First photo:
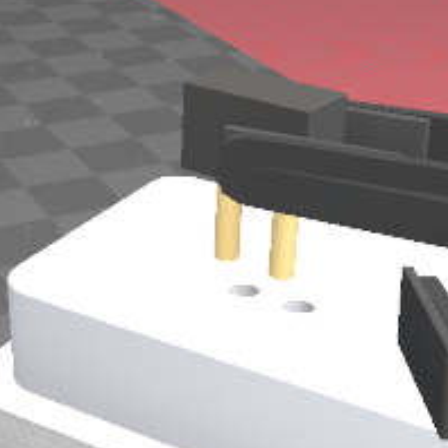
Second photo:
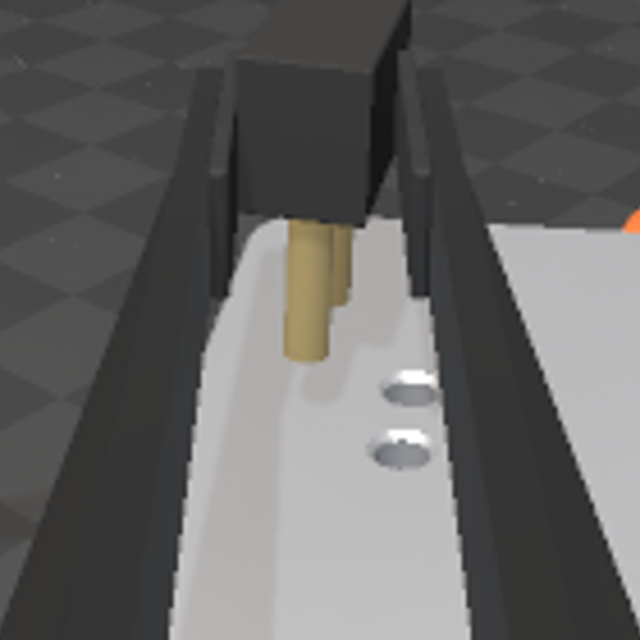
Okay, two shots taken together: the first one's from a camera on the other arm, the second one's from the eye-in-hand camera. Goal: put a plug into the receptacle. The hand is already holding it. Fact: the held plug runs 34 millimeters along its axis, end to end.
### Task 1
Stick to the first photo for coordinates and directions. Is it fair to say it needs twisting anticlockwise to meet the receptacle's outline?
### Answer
Yes
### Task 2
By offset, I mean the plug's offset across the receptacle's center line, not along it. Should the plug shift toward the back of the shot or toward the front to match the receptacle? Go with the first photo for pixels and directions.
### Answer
Toward the back
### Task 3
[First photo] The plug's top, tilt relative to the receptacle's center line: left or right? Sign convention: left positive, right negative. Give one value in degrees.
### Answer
-1
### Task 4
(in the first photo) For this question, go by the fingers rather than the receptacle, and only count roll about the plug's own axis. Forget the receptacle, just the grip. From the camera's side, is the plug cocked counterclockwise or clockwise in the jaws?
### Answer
clockwise
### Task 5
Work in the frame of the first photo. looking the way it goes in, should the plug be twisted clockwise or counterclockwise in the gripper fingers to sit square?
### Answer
counterclockwise
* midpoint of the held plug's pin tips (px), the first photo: (253, 265)
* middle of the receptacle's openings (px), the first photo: (271, 295)
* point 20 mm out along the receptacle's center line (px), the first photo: (275, 202)
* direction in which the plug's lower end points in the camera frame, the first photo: [-0.03, 0.91, 0.41]
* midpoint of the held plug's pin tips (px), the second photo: (317, 323)
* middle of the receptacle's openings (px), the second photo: (406, 418)
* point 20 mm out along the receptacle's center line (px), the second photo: (410, 251)
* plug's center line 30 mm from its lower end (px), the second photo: (328, 59)
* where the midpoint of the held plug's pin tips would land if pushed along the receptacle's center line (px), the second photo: (317, 416)
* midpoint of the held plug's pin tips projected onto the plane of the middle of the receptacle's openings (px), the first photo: (251, 318)
